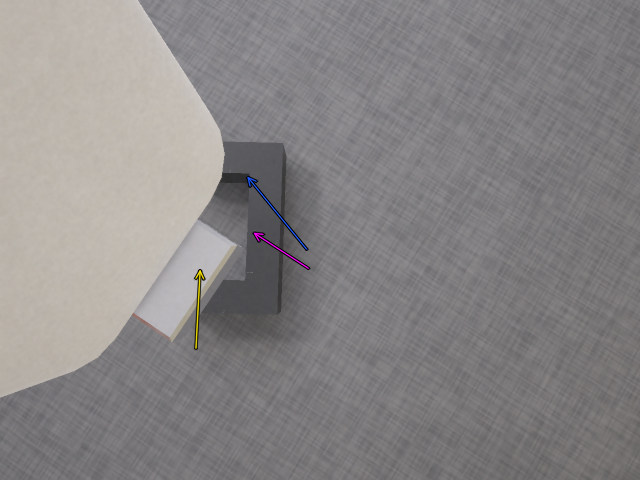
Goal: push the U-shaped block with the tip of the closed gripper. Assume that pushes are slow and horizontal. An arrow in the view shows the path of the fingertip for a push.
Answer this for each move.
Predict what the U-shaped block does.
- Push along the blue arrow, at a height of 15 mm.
It slides, and turns counterclockwise by about 20° (seen from above).
